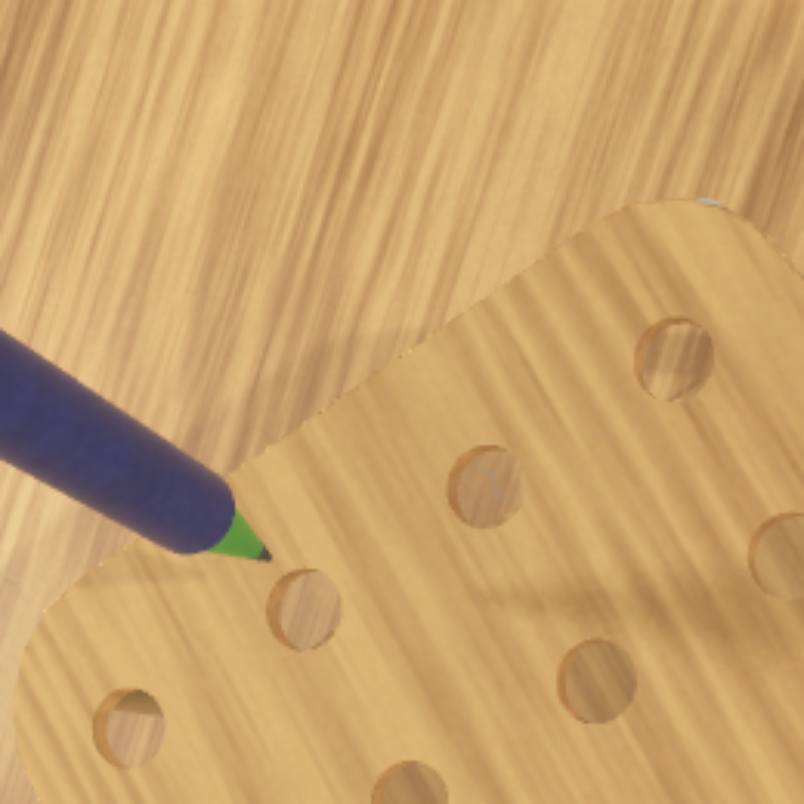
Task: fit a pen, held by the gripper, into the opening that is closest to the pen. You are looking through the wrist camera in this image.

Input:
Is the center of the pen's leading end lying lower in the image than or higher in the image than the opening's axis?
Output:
Higher
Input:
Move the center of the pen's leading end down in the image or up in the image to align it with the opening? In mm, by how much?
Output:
Down, 3.8 mm
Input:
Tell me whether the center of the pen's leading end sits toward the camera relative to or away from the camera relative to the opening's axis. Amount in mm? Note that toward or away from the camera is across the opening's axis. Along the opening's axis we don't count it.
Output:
Toward, 2.2 mm
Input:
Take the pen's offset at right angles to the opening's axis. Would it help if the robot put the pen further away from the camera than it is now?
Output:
Yes
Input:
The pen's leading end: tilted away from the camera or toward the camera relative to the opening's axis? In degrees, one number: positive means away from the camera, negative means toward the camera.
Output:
+8.3
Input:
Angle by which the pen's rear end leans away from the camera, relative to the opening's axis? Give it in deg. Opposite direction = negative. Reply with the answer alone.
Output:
-8.3
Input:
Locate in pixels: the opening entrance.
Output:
x=304, y=609
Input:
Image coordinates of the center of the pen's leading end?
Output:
x=268, y=558
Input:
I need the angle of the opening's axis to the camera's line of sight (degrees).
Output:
33.0°
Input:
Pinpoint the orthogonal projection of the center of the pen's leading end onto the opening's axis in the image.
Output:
x=237, y=593
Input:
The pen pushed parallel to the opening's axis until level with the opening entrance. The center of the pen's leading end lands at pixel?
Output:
x=333, y=576
